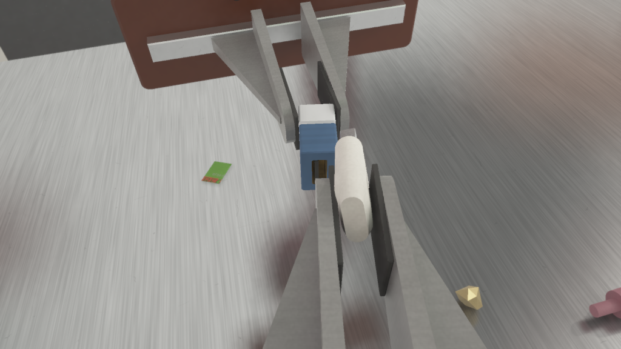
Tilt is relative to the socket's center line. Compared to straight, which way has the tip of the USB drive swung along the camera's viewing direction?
Away from the camera
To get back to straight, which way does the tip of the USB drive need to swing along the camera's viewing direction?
Toward the camera
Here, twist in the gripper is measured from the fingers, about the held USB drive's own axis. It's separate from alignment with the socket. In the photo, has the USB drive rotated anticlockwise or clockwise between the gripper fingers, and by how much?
It has rotated 10° anticlockwise between the fingers.
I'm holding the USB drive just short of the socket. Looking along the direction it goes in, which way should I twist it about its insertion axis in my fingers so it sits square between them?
Clockwise
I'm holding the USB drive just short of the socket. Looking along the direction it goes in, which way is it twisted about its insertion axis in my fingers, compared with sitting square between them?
Counterclockwise
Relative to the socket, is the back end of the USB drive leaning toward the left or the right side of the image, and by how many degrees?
Toward the left side, 3 degrees
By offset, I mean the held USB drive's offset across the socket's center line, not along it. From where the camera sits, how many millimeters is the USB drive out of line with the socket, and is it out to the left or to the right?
10.7 mm, to the right
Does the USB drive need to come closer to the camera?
No.
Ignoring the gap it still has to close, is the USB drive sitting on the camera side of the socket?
Yes
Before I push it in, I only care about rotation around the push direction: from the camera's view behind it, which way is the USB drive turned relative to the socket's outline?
Counterclockwise
